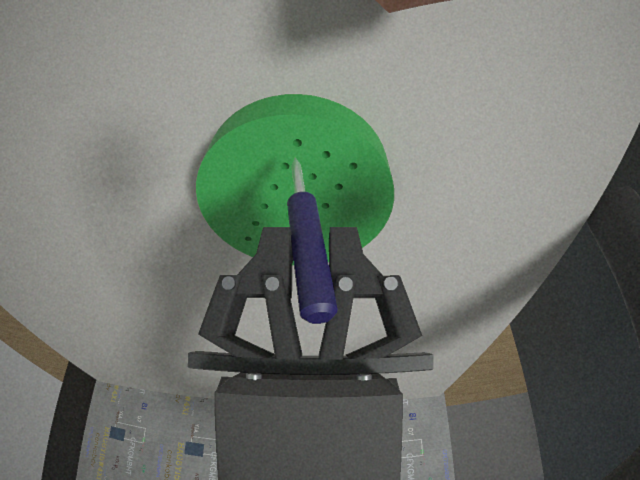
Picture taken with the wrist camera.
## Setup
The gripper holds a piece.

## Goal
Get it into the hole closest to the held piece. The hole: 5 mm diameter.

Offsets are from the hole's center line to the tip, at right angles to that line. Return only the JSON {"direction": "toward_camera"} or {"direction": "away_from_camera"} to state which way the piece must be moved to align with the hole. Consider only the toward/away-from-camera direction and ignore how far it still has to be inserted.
{"direction": "away_from_camera"}
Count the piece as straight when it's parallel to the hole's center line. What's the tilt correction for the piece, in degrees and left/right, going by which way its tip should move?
8° right
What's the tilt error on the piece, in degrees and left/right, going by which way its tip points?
8° left
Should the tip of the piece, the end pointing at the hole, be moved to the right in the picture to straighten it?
Yes
